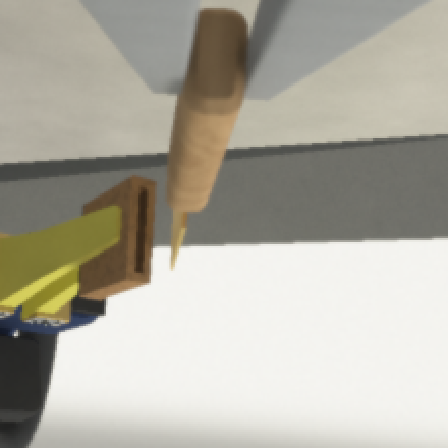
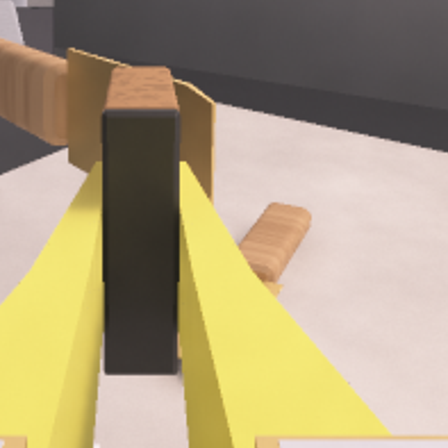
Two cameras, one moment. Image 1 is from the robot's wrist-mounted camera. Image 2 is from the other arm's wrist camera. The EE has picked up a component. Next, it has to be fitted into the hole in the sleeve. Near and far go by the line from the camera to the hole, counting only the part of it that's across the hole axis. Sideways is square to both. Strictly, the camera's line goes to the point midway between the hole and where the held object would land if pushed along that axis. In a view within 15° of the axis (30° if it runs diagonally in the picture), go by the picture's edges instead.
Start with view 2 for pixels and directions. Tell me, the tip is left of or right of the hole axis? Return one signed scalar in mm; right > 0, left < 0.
11.8

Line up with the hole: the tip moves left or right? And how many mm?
11.8 mm left

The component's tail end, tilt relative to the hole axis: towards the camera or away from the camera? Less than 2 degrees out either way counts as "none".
Towards

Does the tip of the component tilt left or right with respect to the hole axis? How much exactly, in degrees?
29 degrees right

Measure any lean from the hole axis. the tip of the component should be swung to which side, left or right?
left
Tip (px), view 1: x=172, y=237
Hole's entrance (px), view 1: x=141, y=230
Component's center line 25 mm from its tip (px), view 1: x=178, y=214
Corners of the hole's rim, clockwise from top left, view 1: x=139, y=186, x=148, y=188, x=143, y=273, x=134, y=272
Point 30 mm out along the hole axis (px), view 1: x=193, y=206
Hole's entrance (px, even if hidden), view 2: x=140, y=170
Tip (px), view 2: x=212, y=168
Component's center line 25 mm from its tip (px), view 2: x=139, y=136
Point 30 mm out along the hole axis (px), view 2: x=140, y=131
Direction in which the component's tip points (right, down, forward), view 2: [0.49, 0.17, -0.86]
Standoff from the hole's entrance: 0.5 mm
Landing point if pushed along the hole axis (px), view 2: x=213, y=169
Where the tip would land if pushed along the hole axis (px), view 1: x=171, y=237

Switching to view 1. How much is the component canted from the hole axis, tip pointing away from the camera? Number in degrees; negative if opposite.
26

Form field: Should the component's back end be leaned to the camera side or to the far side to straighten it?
The back end should be leaned 26° to the far side.
